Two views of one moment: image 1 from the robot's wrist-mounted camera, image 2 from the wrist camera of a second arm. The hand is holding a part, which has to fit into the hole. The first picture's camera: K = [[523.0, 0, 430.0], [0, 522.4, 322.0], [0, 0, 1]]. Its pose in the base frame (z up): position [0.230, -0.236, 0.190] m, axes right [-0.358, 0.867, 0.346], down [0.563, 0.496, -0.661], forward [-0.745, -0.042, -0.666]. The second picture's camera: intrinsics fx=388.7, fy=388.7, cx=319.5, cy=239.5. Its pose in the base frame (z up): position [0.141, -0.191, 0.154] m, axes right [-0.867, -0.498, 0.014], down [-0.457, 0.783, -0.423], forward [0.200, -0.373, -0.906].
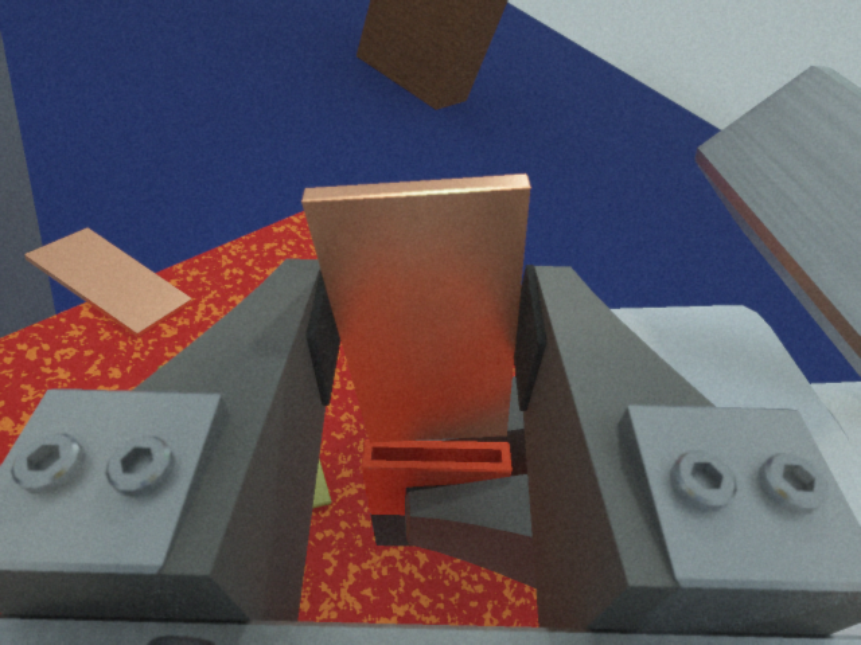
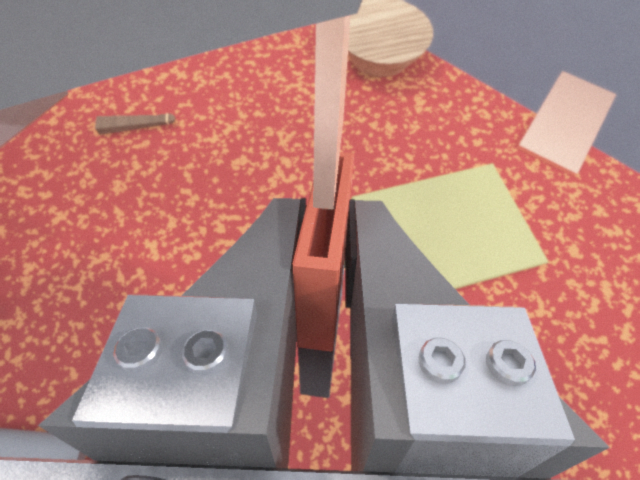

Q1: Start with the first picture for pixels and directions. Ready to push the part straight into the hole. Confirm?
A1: No. Swing the part's tail end 3.8° right, pivoting on its tip. Twist it 2.3° clockwise, as seen from its tail end. Then push it straight in.
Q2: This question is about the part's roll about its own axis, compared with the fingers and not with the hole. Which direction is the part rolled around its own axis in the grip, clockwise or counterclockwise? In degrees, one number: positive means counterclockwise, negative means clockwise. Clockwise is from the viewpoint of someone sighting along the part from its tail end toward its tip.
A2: 2.3
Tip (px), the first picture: x=437, y=433
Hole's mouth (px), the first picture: x=436, y=454
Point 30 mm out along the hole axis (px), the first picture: x=439, y=376
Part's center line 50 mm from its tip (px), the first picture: x=421, y=254
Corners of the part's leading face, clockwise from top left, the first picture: x=370, y=431, x=505, y=424, x=506, y=436, x=370, y=443
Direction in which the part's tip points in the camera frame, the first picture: [0.06, 0.67, 0.74]
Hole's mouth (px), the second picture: x=328, y=199
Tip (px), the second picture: x=330, y=158
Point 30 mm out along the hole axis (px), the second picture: x=334, y=22
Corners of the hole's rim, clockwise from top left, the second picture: x=328, y=155, x=344, y=156, x=327, y=258, x=306, y=255
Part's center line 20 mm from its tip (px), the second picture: x=336, y=28
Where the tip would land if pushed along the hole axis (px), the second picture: x=328, y=199
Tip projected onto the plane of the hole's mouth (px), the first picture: x=437, y=454
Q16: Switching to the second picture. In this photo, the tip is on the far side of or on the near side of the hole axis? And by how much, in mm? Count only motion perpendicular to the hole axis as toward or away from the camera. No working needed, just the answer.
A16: 0 mm
